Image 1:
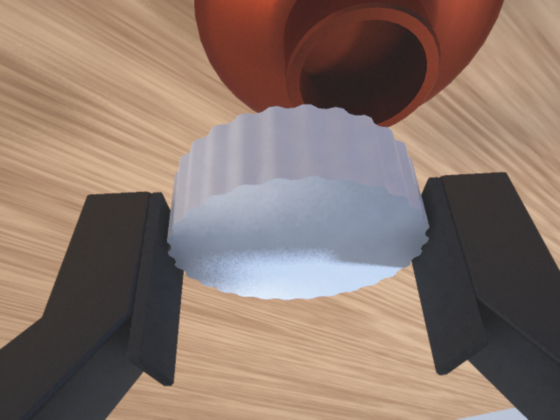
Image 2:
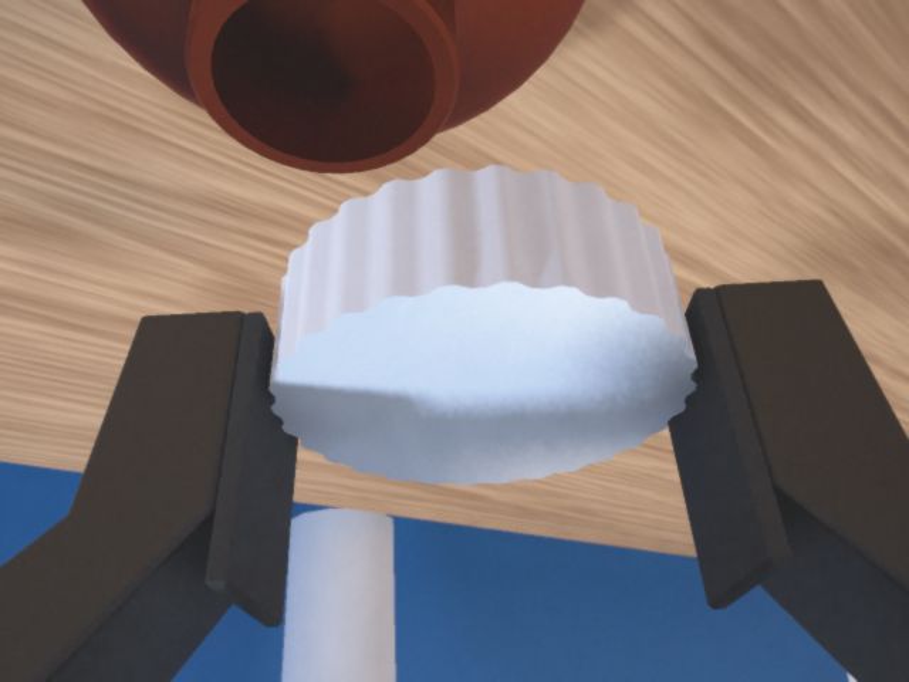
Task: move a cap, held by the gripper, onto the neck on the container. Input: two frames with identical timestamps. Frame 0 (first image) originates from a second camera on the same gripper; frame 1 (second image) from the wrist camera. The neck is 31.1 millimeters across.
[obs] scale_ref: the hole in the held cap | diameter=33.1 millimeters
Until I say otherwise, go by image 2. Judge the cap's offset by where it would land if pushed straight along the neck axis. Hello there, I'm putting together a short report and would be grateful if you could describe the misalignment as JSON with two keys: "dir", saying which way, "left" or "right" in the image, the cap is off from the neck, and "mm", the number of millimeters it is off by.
{"dir": "right", "mm": 15}

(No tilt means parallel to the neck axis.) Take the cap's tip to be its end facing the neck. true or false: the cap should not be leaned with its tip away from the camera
true

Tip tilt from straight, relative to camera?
5° away from the camera.
